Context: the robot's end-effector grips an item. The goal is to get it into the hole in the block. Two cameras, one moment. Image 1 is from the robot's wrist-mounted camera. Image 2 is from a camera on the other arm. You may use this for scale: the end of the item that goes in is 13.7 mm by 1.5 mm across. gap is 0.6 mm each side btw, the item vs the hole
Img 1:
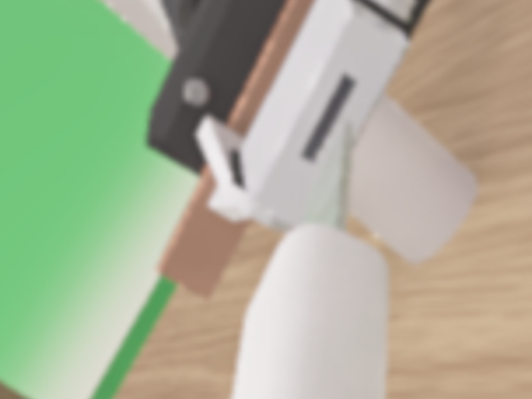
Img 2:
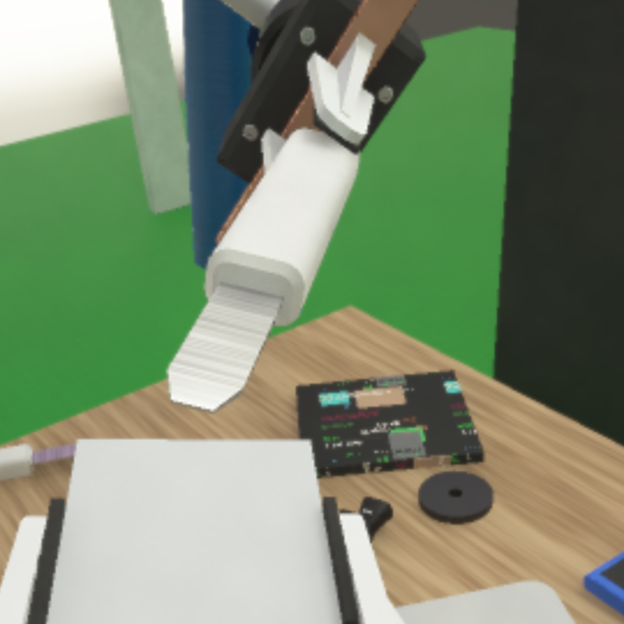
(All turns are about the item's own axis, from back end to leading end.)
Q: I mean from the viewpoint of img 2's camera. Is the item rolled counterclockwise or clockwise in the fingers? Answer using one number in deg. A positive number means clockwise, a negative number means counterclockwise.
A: -24
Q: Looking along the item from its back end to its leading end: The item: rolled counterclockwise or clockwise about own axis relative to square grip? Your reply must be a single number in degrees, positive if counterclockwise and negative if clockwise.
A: -24
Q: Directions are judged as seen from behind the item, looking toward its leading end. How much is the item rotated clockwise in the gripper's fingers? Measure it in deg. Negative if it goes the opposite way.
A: 24
